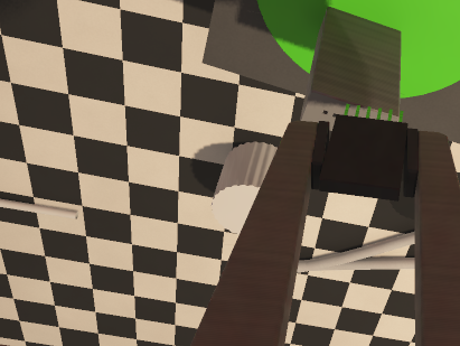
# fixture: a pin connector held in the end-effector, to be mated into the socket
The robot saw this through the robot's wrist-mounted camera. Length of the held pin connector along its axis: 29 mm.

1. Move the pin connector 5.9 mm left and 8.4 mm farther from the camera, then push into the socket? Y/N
No. Tilt the pin connector's rear end 4 deg right and 2 deg farther from the camera, pivoting on its tip. Turn it 16 deg clockwise, as seen from its rear end. Then make that move, and push it straight in.
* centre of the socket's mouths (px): (349, 120)
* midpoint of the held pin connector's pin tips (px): (374, 108)
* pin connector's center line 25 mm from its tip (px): (361, 177)
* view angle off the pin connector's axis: 35 deg
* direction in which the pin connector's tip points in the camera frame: [0.11, -0.63, 0.77]
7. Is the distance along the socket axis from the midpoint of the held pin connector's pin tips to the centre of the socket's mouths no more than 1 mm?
no
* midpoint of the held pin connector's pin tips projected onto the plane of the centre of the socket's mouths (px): (375, 95)
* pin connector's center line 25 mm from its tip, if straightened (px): (369, 182)
